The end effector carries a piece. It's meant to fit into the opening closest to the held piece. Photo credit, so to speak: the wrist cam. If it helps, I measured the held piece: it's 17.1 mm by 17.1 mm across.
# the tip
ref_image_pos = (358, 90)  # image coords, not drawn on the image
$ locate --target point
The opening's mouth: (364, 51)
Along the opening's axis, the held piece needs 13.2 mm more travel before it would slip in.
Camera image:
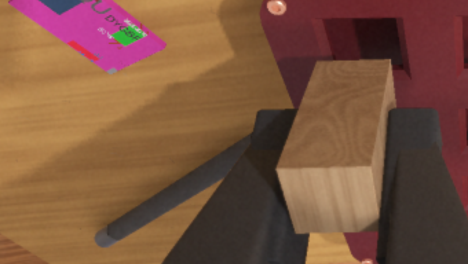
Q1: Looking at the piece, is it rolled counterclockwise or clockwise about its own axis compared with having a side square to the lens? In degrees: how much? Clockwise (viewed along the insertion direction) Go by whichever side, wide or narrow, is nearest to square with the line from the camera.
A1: counterclockwise, 19°
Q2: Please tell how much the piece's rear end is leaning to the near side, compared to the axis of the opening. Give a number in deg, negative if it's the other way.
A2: 14
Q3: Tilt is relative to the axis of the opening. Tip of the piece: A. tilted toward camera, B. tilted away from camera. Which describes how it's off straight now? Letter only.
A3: B
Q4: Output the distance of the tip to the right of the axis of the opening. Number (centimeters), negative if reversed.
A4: 0.03
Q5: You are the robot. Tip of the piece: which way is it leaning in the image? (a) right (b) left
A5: a
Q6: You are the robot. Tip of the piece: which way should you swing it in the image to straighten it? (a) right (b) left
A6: b
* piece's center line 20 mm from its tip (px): (345, 142)
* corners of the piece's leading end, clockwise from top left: (316, 60), (390, 58), (397, 118), (329, 119)
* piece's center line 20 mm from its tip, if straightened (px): (348, 158)
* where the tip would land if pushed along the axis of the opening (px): (364, 52)
